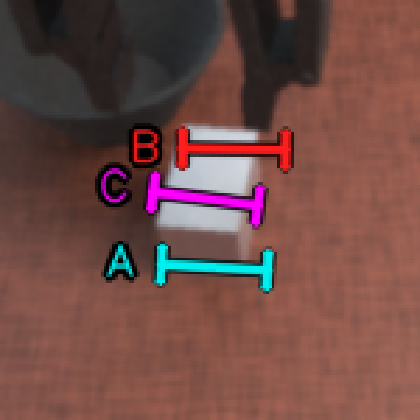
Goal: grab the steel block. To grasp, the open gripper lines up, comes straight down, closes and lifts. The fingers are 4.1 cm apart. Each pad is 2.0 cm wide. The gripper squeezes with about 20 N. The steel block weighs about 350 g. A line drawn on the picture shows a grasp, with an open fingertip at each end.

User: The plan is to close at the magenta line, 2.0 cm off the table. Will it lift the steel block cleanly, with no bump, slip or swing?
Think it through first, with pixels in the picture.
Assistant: Open fingertips: [153, 192] and [257, 205]
Way in: clear.
The fingers overlap it by 1.2 cm from their tips.
Width at the pads: 2.9 cm
Once gripped, the pads press on it head-on.
Weight: about 350 g
Center of mass: [212, 203], 0.1 cm horizontally from the middle of where it's gripped
The pads can hold that.
Answer: Yes
